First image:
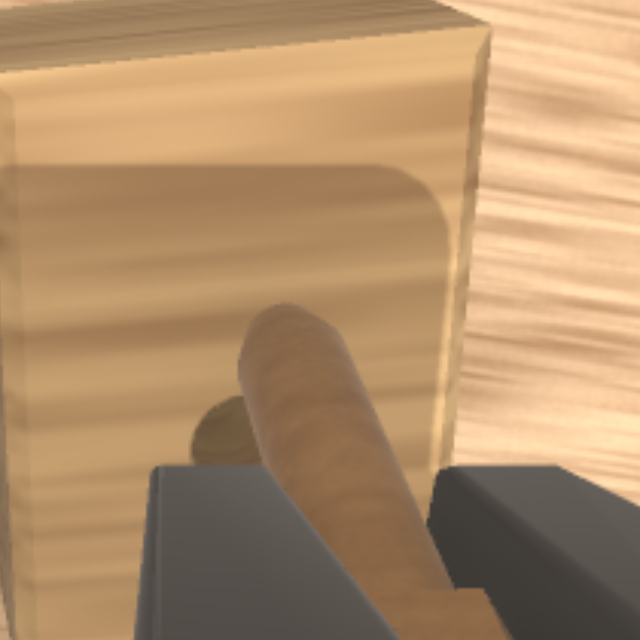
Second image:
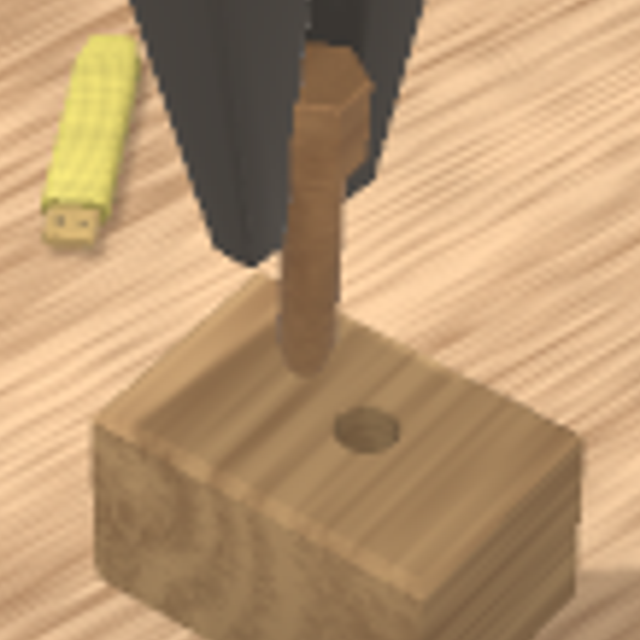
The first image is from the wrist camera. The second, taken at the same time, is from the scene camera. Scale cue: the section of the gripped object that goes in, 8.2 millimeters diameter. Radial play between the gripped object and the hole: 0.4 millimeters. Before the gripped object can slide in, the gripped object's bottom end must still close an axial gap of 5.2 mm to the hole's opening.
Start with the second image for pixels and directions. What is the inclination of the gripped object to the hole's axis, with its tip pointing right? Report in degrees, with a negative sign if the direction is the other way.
-2
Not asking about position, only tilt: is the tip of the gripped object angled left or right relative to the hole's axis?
left
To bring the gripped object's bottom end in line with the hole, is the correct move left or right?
right
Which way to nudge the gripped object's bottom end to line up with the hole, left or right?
right
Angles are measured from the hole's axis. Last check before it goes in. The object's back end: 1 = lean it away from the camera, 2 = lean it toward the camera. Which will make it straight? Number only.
1
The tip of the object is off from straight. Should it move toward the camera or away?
toward
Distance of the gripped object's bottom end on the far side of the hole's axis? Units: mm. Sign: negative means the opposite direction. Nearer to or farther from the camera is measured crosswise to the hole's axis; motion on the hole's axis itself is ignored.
+8
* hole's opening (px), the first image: (245, 445)
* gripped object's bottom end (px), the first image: (282, 337)
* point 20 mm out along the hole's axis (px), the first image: (309, 556)
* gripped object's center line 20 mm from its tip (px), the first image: (329, 466)
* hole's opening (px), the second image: (366, 428)
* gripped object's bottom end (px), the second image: (305, 360)
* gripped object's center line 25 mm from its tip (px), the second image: (311, 241)
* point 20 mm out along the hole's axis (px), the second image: (369, 321)
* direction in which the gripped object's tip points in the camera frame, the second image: [-0.01, 0.68, 0.73]
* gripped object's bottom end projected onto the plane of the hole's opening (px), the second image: (305, 388)
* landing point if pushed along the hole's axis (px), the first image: (266, 315)
